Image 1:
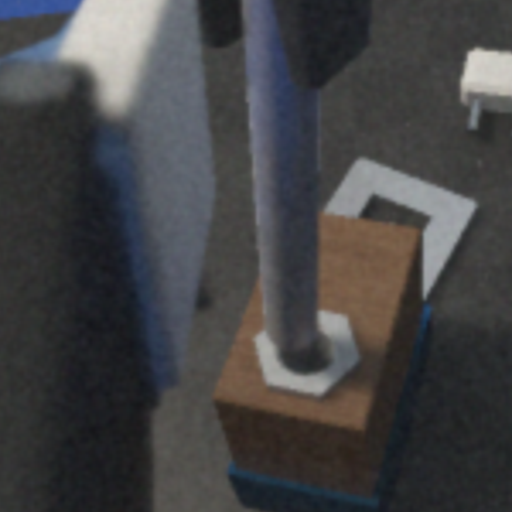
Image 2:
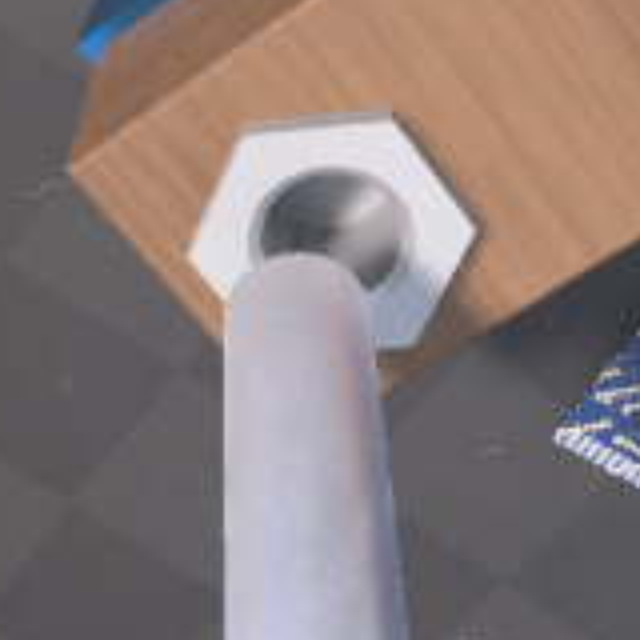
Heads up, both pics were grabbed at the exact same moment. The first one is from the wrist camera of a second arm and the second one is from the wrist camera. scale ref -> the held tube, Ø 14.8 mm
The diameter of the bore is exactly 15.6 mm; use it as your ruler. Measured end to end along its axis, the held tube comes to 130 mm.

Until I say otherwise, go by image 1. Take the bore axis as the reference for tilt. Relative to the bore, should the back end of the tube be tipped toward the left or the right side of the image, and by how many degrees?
Toward the left side, 4 degrees
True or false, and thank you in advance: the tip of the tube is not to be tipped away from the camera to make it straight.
True
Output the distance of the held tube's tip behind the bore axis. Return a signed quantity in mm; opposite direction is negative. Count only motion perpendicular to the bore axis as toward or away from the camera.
-2.7
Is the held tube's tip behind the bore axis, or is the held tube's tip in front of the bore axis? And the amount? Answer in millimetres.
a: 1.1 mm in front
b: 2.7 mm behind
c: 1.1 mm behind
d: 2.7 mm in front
d
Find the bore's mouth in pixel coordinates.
(306, 349)
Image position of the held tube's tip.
(292, 326)
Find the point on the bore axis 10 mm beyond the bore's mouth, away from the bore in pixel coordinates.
(303, 329)
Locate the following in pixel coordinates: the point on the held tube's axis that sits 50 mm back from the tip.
(288, 220)
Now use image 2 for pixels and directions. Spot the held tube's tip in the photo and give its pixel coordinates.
(297, 315)
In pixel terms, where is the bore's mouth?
(331, 243)
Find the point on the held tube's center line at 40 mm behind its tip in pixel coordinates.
(311, 558)
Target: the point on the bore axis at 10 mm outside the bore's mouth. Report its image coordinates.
(333, 280)
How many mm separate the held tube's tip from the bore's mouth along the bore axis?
16.5 mm
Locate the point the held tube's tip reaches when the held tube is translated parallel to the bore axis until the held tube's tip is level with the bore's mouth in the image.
(296, 251)
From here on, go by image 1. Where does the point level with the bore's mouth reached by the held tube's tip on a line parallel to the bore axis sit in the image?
(298, 358)
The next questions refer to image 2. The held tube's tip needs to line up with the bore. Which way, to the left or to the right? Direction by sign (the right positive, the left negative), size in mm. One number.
3.9
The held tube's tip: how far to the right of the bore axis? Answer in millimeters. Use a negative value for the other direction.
-3.9
